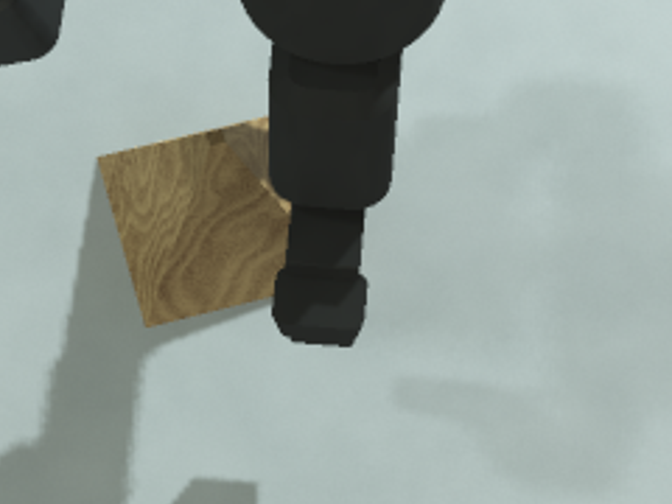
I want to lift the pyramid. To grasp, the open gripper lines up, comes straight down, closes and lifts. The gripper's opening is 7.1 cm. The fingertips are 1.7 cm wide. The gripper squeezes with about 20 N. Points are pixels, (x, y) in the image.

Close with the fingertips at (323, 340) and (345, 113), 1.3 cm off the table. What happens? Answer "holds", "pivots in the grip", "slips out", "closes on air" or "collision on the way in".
slips out
